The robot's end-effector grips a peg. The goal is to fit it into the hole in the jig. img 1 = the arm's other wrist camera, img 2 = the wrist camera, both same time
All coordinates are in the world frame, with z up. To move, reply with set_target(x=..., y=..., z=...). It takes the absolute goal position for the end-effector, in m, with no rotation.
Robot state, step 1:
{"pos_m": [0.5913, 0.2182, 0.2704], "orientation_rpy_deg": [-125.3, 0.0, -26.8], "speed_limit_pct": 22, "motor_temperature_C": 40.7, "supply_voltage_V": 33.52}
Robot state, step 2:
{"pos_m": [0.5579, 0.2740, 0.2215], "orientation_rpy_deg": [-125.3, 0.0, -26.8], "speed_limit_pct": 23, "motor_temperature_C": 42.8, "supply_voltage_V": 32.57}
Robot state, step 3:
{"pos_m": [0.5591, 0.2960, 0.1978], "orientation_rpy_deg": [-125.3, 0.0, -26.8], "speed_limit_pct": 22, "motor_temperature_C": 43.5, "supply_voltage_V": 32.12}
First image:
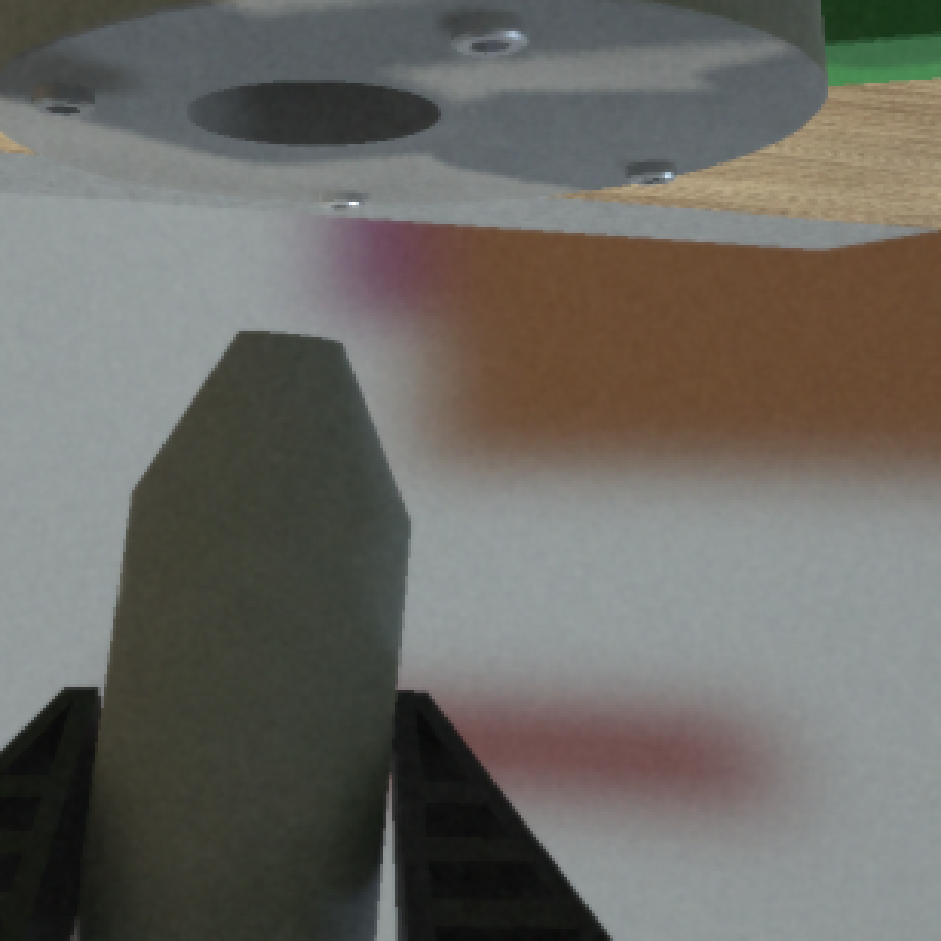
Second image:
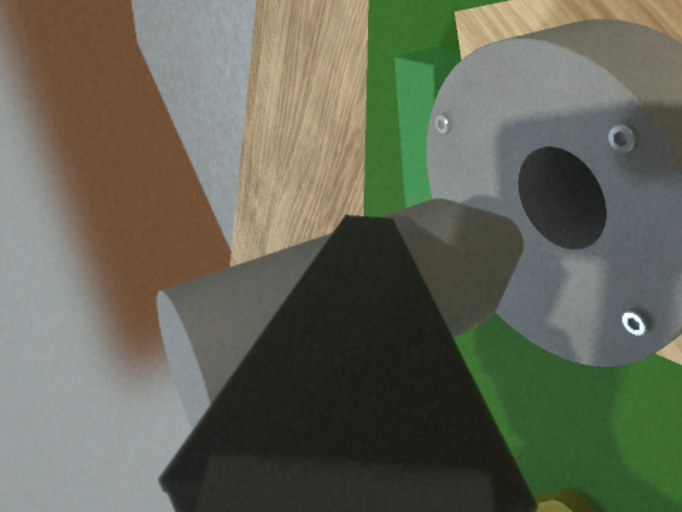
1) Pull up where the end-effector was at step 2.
[0.5579, 0.2740, 0.2215]
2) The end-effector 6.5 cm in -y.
set_target(x=0.5591, y=0.2310, z=0.1978)
